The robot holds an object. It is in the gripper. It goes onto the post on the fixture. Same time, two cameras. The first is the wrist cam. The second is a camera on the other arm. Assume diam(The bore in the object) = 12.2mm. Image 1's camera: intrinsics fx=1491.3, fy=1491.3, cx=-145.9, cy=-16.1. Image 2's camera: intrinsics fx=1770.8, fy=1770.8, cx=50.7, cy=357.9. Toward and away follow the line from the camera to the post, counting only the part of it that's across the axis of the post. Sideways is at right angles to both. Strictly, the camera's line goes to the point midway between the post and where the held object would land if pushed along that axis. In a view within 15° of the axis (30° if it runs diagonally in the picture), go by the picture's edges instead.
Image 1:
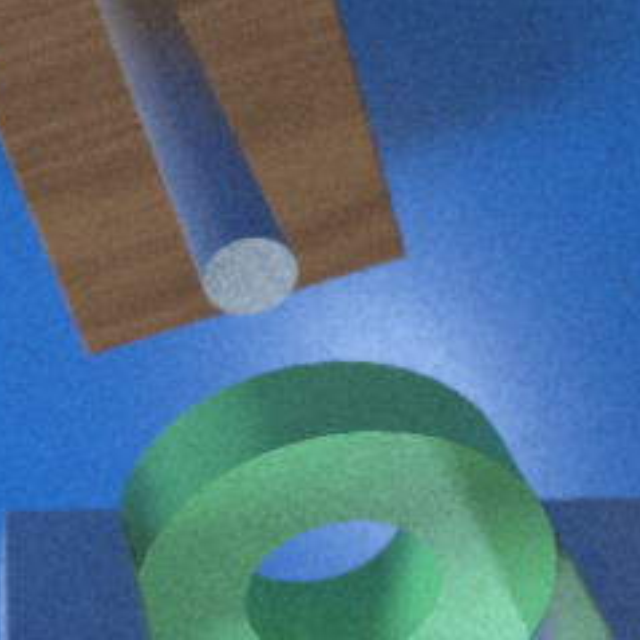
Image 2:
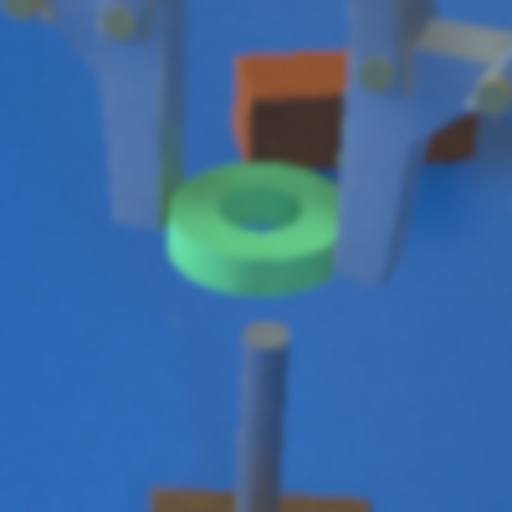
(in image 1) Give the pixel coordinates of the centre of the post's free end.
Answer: (250, 276)

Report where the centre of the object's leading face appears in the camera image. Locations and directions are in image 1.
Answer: (311, 514)

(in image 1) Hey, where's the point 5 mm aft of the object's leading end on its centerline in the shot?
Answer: (335, 574)

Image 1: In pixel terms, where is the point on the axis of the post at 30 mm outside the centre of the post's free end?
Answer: (382, 589)

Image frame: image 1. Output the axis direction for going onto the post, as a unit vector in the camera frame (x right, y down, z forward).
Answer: [-0.02, -0.43, 0.90]

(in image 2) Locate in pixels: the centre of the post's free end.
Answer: (266, 334)

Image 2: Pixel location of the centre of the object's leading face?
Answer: (258, 247)

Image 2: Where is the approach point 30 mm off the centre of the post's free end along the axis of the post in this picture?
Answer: (276, 167)

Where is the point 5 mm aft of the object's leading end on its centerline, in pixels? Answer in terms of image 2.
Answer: (259, 218)

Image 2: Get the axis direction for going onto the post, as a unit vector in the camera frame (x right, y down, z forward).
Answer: [0.03, 0.80, 0.60]

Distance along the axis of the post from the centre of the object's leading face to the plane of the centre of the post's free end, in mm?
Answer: 19.1 mm

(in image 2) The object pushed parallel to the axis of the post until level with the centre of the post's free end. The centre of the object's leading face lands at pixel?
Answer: (252, 352)

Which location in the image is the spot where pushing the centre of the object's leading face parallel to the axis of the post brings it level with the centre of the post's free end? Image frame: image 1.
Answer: (239, 330)

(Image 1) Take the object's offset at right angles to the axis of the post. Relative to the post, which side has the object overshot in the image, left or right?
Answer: Left

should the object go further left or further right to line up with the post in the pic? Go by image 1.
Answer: further right

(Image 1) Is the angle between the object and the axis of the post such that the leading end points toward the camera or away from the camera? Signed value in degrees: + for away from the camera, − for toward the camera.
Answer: 0

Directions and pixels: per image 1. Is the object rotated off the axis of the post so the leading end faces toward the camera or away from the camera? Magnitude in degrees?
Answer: 0 degrees

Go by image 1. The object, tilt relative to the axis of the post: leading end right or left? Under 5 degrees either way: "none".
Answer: none

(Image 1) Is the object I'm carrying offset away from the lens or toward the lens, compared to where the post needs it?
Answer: It's offset away from the lens.

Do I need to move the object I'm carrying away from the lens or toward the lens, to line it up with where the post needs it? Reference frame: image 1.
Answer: I need to move it toward the lens.

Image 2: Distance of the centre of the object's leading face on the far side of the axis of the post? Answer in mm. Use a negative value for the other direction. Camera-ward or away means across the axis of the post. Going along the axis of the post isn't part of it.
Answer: -4.7

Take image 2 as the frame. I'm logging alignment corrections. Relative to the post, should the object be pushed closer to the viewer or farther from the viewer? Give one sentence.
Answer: It should be pushed farther from the viewer.
